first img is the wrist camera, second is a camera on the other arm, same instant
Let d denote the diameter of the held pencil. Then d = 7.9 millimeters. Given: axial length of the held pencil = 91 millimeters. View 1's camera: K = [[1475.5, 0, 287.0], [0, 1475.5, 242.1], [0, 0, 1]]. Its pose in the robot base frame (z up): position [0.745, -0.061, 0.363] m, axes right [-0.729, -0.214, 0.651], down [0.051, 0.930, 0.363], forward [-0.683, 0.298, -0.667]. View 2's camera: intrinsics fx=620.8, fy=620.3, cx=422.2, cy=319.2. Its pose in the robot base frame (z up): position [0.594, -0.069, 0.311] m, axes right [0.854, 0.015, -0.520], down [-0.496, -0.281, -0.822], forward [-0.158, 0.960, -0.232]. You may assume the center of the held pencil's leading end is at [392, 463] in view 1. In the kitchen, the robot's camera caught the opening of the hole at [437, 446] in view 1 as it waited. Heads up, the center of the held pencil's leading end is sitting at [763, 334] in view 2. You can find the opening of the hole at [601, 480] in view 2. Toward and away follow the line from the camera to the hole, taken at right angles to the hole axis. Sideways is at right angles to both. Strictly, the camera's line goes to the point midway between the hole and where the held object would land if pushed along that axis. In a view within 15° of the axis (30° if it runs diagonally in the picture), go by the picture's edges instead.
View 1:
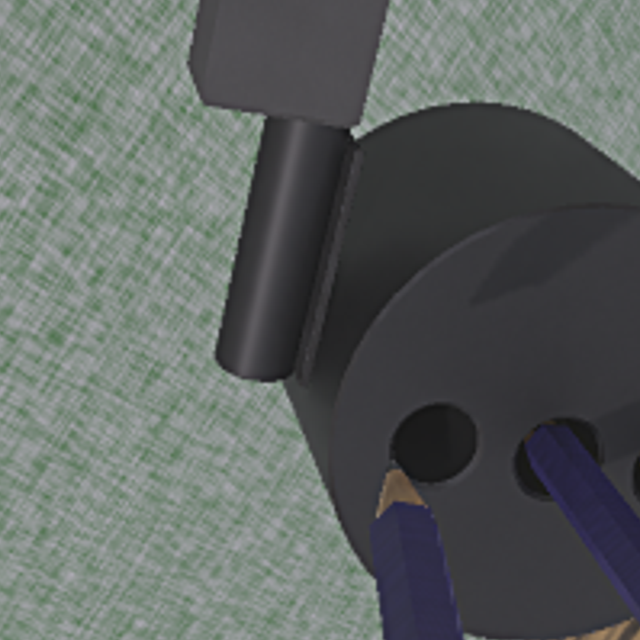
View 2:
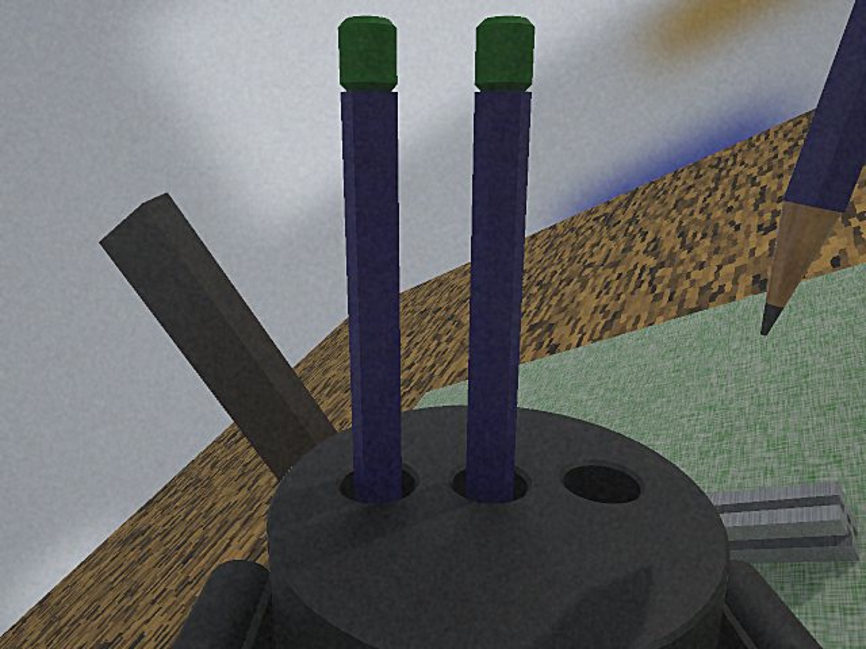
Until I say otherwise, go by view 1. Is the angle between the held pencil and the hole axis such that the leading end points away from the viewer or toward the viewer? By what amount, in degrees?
Away, 8.2°

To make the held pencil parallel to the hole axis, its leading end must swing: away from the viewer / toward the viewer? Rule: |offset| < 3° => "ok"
Toward

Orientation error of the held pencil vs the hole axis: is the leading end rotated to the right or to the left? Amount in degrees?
Right, 6.8°

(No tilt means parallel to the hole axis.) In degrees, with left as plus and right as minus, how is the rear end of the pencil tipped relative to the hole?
+6.8°

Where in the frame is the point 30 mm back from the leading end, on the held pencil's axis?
[415, 590]

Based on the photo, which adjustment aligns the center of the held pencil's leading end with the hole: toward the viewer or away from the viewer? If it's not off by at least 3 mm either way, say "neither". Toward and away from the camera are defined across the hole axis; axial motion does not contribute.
Away

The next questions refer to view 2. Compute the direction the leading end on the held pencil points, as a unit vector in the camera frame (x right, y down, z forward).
[-0.18, 0.93, 0.31]

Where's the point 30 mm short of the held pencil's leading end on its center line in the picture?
[850, 105]

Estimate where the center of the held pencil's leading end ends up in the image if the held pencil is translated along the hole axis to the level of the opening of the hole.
[733, 519]

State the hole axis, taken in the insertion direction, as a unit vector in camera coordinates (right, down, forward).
[0.00, 0.96, 0.28]

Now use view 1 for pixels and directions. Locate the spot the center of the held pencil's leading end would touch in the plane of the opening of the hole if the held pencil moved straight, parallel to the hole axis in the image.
[341, 361]

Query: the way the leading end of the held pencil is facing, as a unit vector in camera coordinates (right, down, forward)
[-0.01, -0.27, 0.96]

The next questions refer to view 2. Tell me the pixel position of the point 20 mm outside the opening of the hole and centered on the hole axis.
[612, 367]

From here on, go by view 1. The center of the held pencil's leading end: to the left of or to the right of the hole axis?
Left

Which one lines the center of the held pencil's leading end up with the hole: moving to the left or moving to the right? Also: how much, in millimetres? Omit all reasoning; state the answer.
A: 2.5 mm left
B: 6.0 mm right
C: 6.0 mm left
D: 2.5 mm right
B

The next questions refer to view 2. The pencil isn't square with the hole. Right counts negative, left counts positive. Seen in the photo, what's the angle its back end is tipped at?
-10.4°
